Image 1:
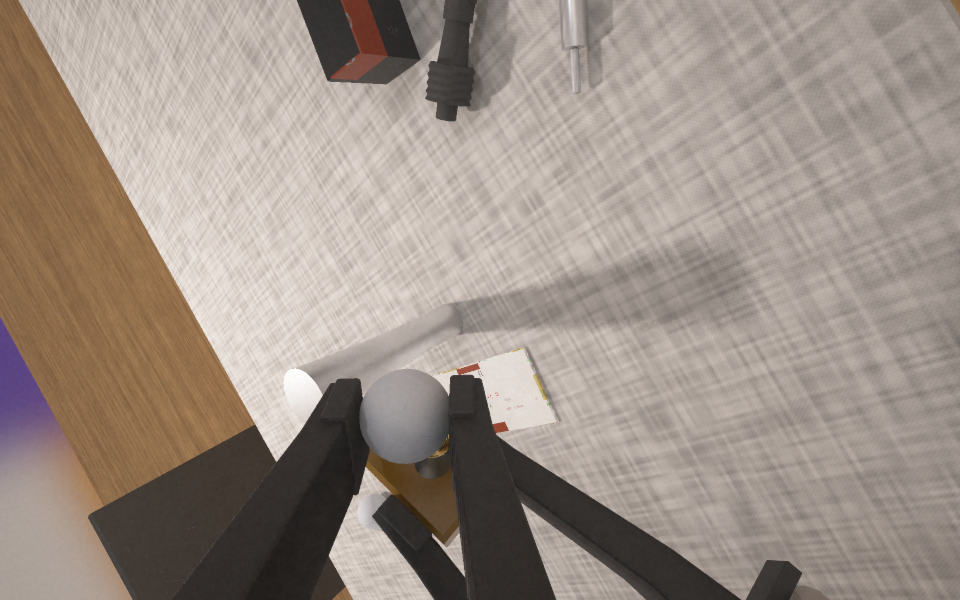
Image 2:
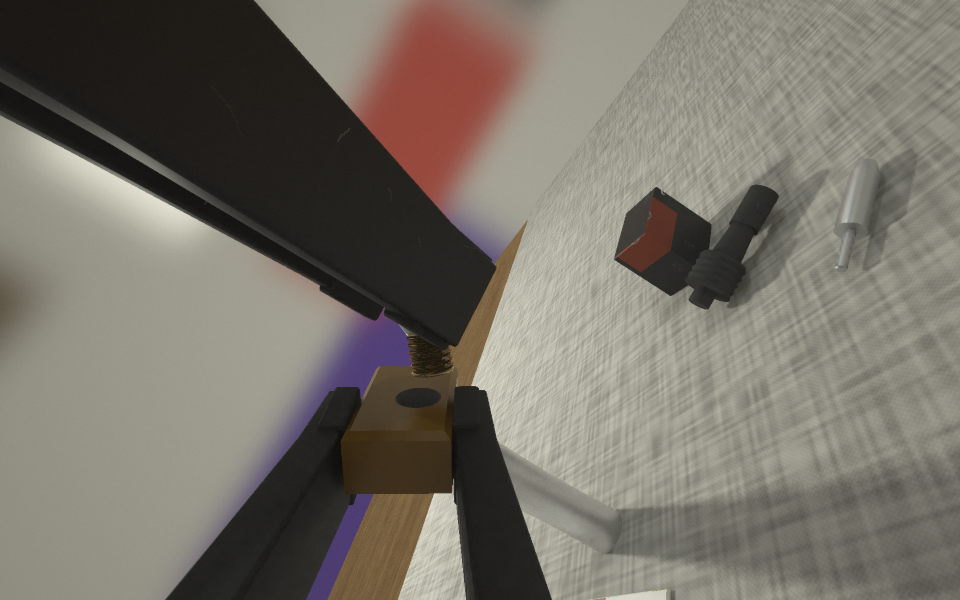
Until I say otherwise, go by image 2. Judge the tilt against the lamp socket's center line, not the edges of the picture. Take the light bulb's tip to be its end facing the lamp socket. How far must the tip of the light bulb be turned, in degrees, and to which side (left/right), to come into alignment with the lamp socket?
6 degrees, left
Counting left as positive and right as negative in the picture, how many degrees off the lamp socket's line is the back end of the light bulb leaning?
6°
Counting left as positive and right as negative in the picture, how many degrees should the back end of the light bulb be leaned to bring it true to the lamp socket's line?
-6°
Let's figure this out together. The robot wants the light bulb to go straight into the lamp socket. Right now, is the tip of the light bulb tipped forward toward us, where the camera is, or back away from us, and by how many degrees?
Forward toward us, 9 degrees.
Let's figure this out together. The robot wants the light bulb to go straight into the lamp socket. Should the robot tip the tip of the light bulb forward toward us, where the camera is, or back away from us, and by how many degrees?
Back away from us, 9 degrees.
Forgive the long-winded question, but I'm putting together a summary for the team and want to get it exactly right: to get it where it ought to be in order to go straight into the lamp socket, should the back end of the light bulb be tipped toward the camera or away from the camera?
Toward
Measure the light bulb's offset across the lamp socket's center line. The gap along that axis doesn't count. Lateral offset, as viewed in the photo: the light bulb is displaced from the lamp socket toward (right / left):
Right
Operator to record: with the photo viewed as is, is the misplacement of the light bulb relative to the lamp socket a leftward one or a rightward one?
Rightward
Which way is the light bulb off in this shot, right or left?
It's off to the right.
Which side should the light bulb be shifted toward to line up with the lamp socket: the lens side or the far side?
the lens side
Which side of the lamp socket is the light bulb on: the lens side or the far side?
the far side
